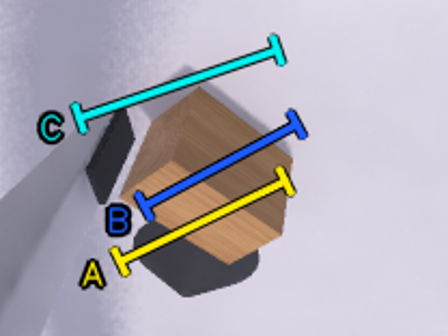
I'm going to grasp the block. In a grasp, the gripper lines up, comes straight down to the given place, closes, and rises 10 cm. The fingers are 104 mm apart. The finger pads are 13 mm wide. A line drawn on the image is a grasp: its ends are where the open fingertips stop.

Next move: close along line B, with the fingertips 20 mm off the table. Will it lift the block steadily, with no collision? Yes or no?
Yes
